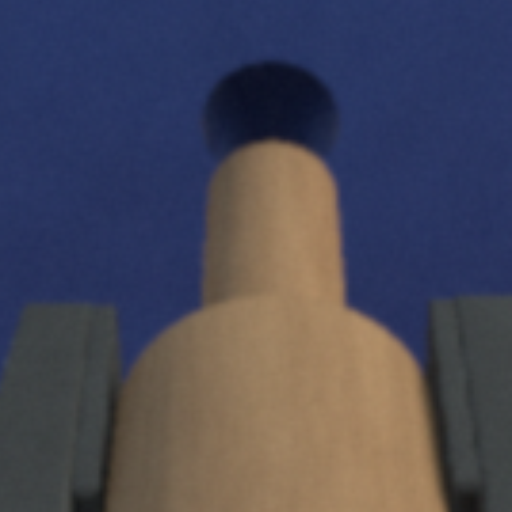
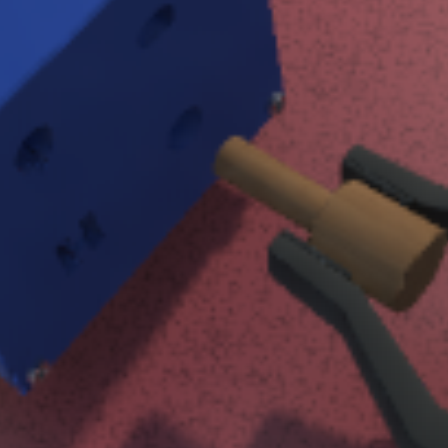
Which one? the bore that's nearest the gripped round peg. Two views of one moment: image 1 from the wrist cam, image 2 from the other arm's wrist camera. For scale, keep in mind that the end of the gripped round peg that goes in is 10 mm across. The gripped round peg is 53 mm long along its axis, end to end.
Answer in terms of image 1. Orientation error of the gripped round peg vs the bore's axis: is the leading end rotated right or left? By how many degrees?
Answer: 0°
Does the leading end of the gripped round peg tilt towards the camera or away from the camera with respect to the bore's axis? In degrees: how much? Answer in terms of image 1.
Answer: 0°
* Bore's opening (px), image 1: [270, 123]
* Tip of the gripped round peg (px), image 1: [271, 199]
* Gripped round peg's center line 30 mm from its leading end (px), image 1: [275, 429]
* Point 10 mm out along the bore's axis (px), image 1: [271, 179]
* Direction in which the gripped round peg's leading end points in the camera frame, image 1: [0.01, -0.62, 0.79]
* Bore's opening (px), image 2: [185, 129]
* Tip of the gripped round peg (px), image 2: [227, 156]
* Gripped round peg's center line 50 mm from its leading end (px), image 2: [412, 267]
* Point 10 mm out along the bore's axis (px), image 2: [218, 149]
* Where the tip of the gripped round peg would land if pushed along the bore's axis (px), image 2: [185, 130]
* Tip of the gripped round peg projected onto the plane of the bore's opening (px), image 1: [270, 127]
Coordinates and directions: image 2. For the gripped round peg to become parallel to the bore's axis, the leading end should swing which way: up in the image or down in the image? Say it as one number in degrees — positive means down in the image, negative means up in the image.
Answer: 0
